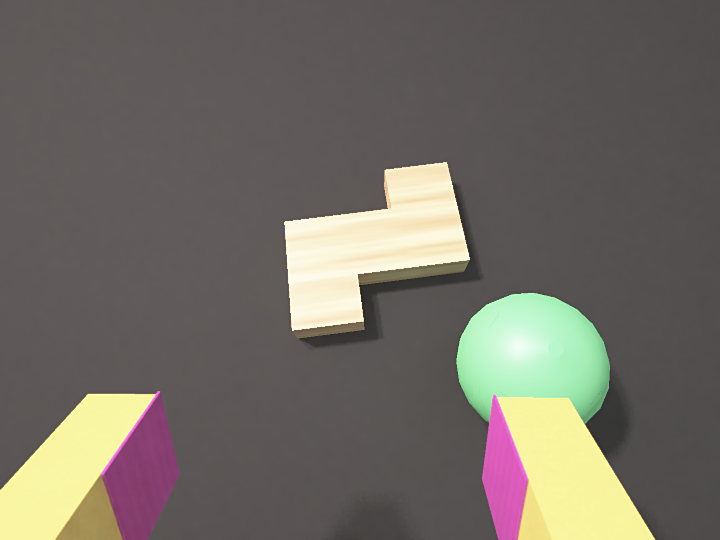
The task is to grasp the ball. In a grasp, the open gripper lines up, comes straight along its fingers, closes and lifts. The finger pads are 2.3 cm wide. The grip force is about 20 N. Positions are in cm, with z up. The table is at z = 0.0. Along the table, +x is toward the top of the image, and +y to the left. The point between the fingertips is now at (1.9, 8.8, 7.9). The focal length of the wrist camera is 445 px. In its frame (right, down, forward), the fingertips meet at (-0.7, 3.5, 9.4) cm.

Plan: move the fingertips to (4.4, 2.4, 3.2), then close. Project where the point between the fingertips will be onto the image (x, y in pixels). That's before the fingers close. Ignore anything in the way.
(538, 355)

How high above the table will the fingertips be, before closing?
3.2 cm

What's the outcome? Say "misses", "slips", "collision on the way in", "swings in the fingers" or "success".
success
